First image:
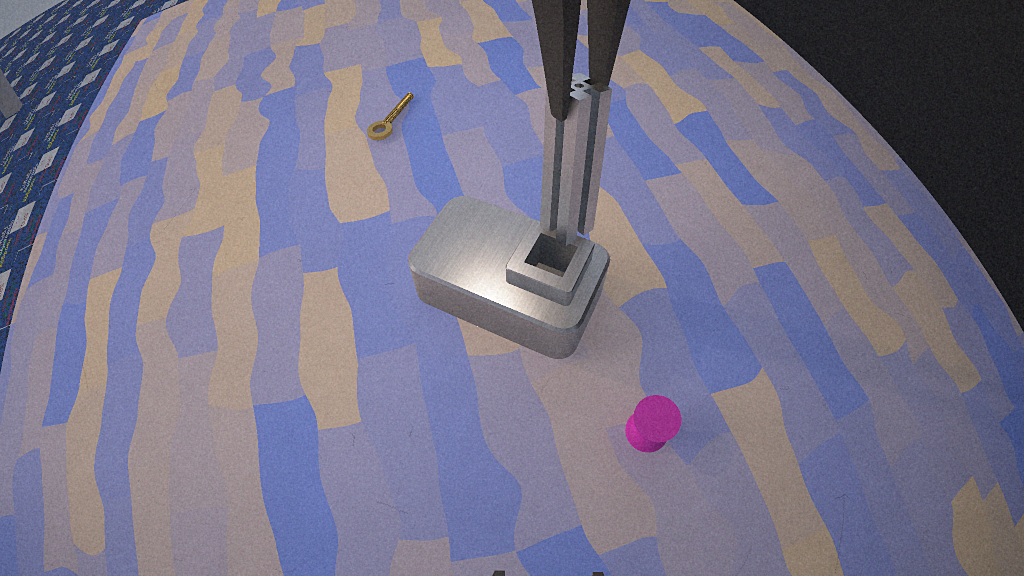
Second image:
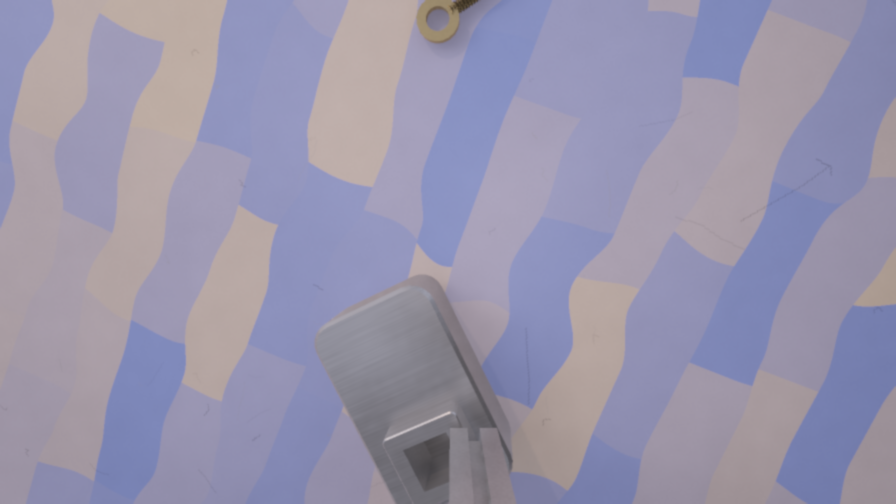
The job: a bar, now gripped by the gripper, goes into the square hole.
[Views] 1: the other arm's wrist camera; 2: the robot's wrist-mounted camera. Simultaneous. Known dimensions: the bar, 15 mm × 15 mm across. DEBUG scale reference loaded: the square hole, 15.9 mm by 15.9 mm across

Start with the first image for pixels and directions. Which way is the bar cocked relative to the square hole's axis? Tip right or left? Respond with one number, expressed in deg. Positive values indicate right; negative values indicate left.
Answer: 1

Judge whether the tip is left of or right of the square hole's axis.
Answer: Right

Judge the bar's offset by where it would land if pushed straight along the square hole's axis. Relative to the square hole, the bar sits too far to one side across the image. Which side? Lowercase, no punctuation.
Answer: right

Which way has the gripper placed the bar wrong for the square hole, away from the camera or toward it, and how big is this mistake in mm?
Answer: Away from the camera, 12.9 mm.

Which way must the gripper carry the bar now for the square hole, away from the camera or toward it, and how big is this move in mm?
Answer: Toward the camera, 12.9 mm.

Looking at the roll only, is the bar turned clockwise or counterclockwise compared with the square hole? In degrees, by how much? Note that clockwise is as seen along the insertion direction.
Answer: 26° clockwise

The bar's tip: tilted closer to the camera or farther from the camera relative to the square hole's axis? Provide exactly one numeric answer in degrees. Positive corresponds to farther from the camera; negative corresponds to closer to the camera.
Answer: -8

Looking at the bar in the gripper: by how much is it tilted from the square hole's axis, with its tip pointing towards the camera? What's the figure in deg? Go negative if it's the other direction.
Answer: 8

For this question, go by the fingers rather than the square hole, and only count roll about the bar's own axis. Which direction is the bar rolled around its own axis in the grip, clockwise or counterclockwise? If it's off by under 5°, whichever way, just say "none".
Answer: none

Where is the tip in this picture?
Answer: (566, 227)

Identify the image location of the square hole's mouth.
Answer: (551, 254)

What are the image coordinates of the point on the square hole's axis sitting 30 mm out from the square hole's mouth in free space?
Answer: (556, 201)

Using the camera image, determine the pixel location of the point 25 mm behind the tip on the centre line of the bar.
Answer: (571, 176)

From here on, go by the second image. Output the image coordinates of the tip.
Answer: (473, 451)

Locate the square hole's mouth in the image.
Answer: (435, 462)

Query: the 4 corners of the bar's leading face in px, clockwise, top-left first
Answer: (449, 427), (496, 427), (497, 474), (450, 474)

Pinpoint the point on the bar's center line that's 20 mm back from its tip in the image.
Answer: (476, 481)

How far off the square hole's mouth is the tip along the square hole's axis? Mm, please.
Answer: 1.7 mm

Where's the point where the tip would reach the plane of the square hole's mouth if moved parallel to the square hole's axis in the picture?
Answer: (473, 448)

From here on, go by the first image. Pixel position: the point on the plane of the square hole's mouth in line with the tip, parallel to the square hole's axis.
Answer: (566, 230)

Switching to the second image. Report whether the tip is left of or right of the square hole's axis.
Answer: Right

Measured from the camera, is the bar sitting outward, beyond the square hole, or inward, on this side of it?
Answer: Inward

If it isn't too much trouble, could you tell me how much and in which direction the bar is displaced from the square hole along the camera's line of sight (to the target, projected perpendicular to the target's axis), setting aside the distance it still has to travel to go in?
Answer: 7.2 mm toward the camera
